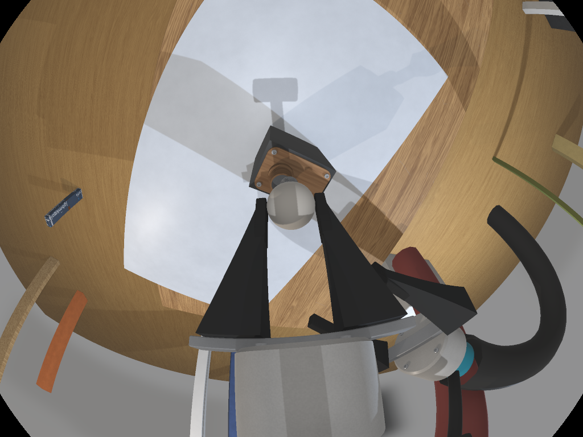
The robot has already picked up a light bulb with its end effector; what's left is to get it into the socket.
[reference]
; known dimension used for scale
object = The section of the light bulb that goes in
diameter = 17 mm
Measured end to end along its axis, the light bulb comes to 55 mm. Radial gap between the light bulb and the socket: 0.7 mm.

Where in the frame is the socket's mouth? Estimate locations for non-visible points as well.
[281, 184]
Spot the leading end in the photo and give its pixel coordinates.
[289, 184]
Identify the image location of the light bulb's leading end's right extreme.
[297, 183]
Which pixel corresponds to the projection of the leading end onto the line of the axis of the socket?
[281, 185]
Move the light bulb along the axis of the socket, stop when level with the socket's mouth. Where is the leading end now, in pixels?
[289, 184]
